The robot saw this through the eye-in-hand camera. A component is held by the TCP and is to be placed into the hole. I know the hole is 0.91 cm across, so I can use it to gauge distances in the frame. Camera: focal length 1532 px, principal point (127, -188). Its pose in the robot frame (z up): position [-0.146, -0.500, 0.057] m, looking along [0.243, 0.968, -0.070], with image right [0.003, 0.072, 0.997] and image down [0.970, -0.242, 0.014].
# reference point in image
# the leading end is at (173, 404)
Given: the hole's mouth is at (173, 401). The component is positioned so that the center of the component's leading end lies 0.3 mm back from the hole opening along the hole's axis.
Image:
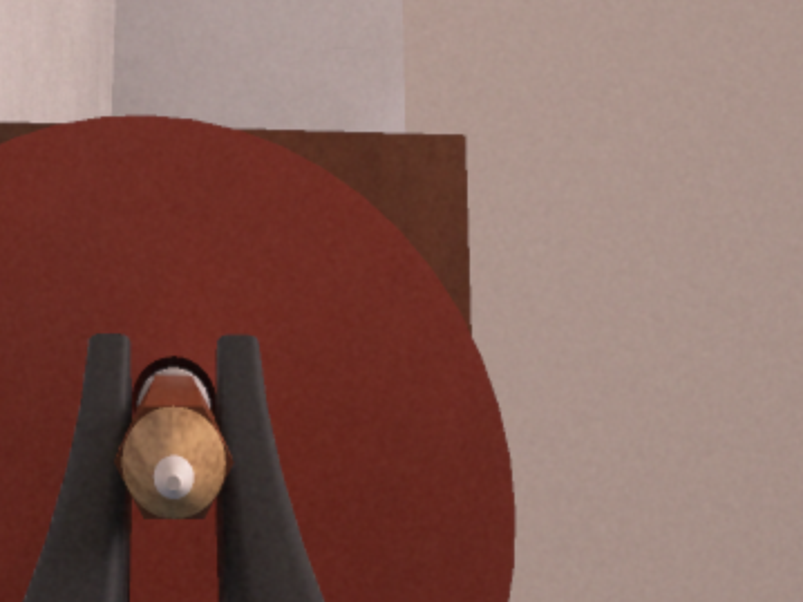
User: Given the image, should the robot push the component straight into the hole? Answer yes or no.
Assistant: Yes. It's lined up and straight, so push it straight in.

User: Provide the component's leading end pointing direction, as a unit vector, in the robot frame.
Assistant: [0.54, 0.84, -0.03]

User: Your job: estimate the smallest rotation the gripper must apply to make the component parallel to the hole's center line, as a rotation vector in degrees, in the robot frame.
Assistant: [2, -1, 2]

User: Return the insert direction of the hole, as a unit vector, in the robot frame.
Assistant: [0.51, 0.86, 0.00]

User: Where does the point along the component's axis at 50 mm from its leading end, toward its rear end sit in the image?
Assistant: (173, 437)

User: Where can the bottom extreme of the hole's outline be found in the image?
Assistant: (174, 446)

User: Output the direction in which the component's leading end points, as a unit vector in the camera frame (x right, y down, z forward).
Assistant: [0.03, 0.32, 0.95]

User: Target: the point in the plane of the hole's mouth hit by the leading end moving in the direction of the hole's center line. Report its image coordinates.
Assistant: (173, 404)

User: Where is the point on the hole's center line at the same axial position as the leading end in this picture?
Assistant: (173, 401)

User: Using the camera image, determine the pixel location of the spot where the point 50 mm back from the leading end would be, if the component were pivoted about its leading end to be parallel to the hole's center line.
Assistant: (150, 459)
